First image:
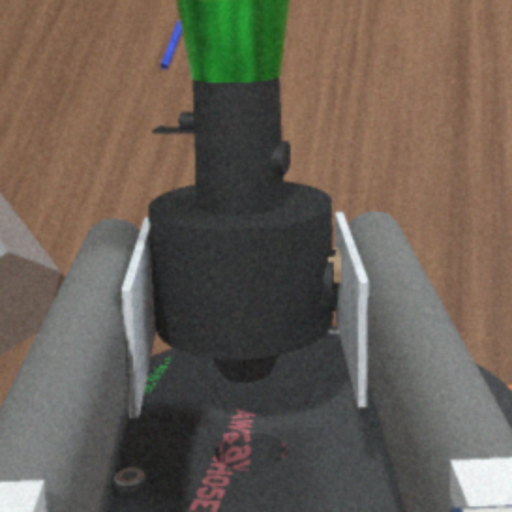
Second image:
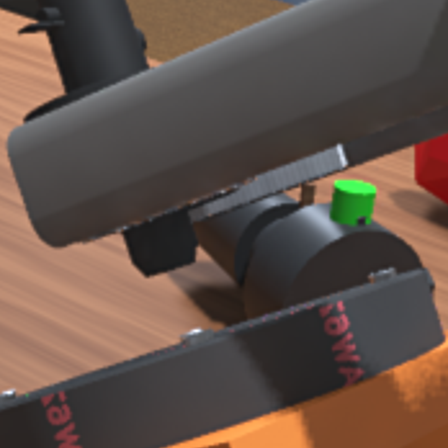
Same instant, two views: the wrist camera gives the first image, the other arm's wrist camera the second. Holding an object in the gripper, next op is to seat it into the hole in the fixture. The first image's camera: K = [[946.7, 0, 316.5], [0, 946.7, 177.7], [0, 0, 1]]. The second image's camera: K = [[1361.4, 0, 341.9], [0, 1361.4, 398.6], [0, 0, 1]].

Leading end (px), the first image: x=246, y=371
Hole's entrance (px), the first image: x=251, y=449
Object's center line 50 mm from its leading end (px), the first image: x=237, y=114
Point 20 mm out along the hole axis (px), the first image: x=248, y=352
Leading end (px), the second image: x=171, y=270
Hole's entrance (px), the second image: x=217, y=334
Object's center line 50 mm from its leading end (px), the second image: x=83, y=7
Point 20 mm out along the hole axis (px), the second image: x=183, y=230
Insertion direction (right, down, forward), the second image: [0.30, 0.95, 0.09]
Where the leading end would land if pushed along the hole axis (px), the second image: x=194, y=341
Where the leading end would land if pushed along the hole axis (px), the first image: x=248, y=436

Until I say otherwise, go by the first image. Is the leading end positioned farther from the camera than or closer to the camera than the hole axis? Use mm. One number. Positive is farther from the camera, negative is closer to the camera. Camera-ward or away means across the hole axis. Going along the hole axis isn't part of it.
4.9

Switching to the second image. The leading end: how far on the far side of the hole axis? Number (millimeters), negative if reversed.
2.2

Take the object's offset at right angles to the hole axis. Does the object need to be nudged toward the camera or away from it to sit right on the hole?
Toward it

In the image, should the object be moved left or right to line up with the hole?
Right

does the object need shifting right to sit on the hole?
yes

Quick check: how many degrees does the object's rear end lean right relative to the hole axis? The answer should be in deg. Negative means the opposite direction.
-0.3
